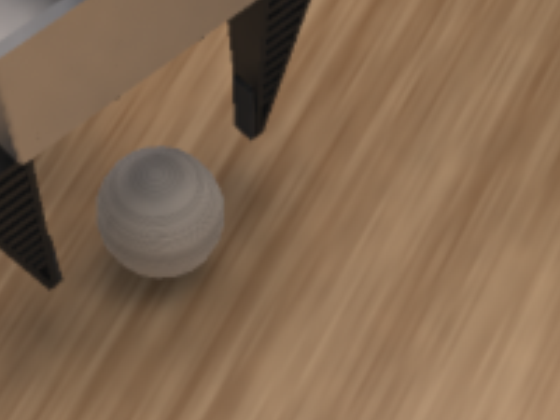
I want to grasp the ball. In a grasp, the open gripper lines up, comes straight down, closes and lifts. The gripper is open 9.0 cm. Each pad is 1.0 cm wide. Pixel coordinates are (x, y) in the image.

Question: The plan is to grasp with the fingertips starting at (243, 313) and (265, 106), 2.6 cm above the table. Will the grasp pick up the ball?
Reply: No.
